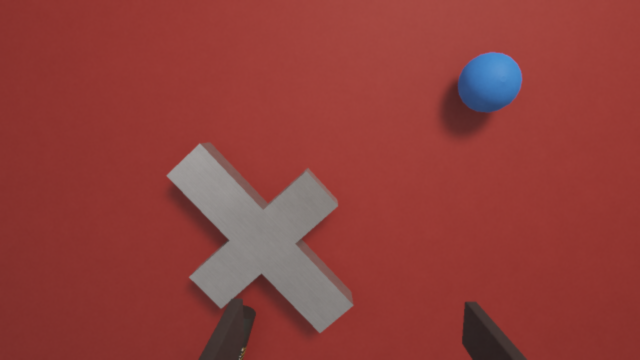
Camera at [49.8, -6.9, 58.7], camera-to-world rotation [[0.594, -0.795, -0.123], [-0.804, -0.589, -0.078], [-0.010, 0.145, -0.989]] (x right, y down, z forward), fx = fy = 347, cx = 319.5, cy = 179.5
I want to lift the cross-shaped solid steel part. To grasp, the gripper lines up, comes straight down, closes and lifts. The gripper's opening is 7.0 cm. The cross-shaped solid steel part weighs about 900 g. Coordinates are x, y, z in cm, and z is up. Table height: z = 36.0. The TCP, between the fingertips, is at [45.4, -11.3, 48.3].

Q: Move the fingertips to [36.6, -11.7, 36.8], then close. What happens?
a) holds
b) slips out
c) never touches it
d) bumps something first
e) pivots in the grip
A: d

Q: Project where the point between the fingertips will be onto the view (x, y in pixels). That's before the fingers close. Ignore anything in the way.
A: [265, 327]

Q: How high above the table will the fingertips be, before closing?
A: 0.8 cm

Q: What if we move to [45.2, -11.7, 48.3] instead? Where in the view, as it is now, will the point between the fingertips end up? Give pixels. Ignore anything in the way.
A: [359, 332]

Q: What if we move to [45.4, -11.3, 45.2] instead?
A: [346, 278]
